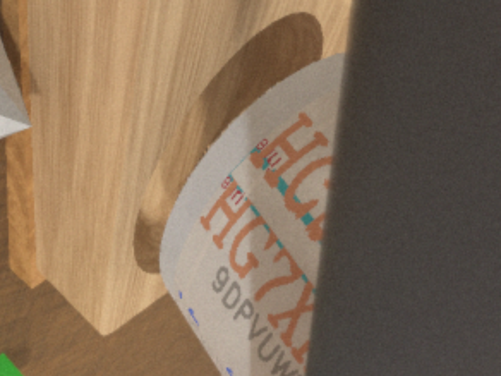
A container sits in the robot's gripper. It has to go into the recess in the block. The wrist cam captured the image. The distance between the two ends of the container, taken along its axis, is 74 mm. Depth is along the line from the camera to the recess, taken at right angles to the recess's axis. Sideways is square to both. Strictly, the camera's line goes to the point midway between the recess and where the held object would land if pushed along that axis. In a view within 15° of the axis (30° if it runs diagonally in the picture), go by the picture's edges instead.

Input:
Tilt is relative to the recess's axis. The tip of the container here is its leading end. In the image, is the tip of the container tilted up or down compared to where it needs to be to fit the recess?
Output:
up

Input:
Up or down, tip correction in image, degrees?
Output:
Down 8°

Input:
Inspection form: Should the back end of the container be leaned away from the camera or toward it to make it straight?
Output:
The back end should be leaned 14° away from the camera.

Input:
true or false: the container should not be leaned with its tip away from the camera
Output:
true

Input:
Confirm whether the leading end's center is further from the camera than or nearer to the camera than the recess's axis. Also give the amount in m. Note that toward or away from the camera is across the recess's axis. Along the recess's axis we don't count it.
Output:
0.006 m nearer

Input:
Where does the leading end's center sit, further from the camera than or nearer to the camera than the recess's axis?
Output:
Nearer

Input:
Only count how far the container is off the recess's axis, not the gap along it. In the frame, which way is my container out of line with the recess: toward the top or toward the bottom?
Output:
top

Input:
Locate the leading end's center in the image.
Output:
x=269, y=196

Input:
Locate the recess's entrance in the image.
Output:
x=224, y=165

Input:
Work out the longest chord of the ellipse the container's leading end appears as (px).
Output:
295

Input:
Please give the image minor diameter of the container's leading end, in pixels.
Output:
134

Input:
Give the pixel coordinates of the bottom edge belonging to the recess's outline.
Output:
x=149, y=273

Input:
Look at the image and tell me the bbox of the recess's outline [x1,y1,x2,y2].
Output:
[133, 12, 323, 273]

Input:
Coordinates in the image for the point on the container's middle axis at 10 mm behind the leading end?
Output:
x=292, y=226

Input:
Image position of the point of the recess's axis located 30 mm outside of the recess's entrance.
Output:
x=309, y=242

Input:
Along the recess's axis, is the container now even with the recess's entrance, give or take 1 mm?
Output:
No

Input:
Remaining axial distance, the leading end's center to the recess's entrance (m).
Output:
0.017 m

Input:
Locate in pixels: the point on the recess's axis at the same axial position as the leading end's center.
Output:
x=270, y=207

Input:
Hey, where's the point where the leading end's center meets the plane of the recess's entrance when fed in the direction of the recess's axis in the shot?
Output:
x=221, y=153
